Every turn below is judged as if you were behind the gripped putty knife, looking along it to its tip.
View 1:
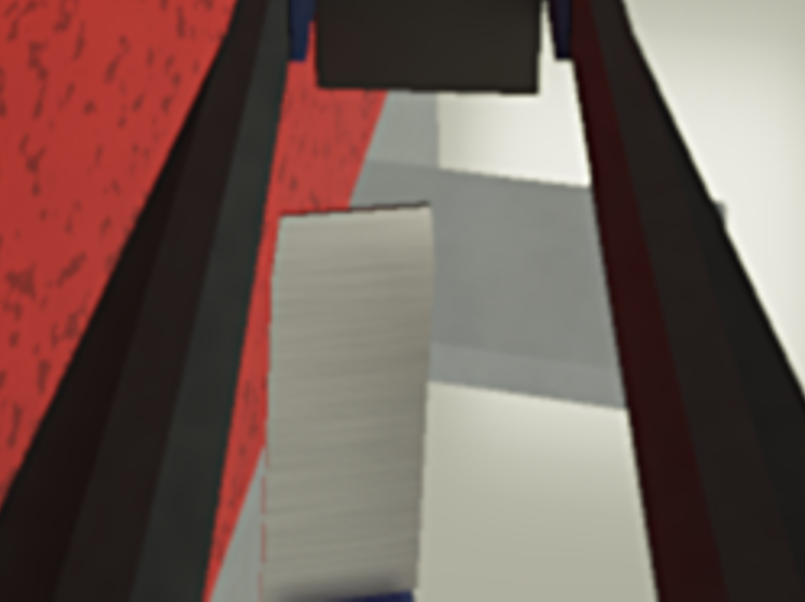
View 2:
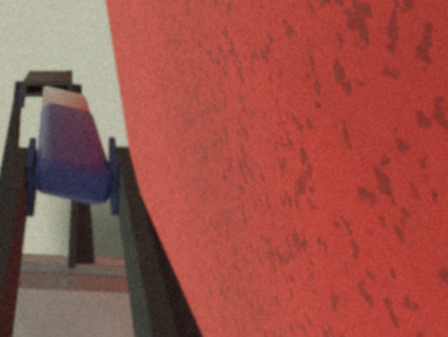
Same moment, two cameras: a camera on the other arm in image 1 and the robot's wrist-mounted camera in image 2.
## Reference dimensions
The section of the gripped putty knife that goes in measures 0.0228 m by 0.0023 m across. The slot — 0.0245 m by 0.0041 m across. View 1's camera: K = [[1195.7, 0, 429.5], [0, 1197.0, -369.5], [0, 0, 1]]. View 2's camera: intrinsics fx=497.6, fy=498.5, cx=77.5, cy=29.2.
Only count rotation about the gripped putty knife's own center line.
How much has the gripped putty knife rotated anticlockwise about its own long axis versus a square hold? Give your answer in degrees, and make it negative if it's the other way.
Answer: -14
